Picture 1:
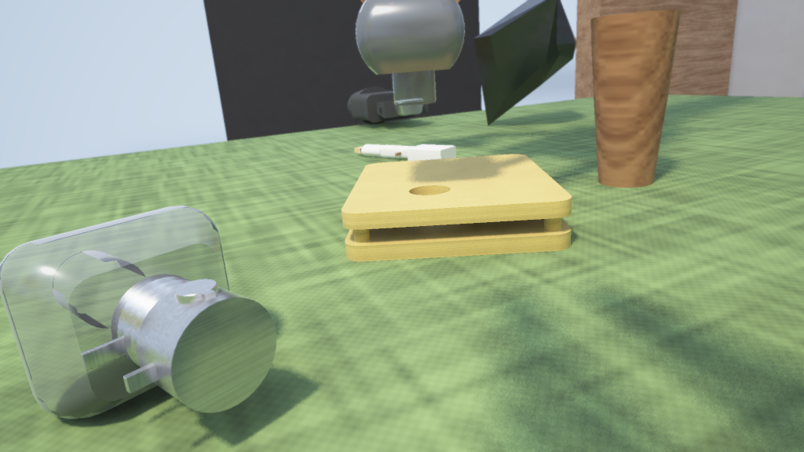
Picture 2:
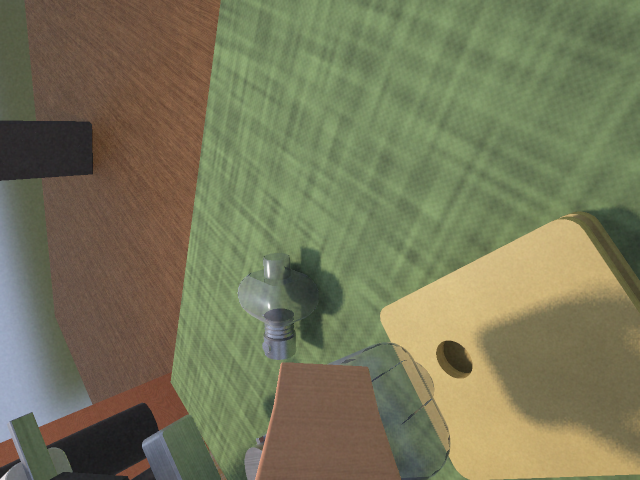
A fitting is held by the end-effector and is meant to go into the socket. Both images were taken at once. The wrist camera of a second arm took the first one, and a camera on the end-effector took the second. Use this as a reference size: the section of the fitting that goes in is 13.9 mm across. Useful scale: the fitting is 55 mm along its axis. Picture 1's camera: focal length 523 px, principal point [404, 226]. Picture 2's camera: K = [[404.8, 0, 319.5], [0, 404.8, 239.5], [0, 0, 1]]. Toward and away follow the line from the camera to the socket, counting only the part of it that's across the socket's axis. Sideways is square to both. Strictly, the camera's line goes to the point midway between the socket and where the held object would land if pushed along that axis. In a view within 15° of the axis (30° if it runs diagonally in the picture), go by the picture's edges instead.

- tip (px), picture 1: [415, 103]
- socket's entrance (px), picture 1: [429, 190]
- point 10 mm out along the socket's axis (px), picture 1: [427, 160]
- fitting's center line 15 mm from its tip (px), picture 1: [412, 56]
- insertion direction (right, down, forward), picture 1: [0.07, 0.95, 0.29]
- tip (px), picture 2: [415, 381]
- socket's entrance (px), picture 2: [453, 359]
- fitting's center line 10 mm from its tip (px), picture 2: [395, 395]
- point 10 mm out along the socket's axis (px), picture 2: [438, 370]
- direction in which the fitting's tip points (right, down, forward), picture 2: [0.73, -0.18, 0.66]
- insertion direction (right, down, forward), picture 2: [0.73, -0.18, 0.66]
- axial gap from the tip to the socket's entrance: 28.5 mm
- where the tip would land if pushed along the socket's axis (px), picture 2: [461, 347]
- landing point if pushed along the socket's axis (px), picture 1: [420, 187]

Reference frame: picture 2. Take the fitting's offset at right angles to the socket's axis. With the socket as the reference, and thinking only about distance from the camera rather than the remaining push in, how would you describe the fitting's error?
Closer to the camera than the target

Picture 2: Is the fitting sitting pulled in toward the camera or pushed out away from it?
Pulled in toward the camera, 6.0 mm.

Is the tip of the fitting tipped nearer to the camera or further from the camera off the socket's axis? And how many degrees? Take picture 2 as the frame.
0 degrees
